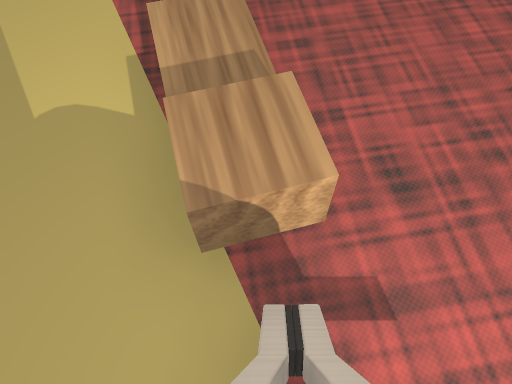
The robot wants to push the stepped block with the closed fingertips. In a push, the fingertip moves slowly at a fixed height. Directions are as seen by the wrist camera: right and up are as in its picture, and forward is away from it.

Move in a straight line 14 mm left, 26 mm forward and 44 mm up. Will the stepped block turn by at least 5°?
No.

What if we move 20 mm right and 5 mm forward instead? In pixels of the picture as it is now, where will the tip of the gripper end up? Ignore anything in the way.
(342, 314)

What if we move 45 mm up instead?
(291, 197)

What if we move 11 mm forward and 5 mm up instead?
(288, 295)

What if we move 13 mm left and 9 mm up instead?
(256, 293)
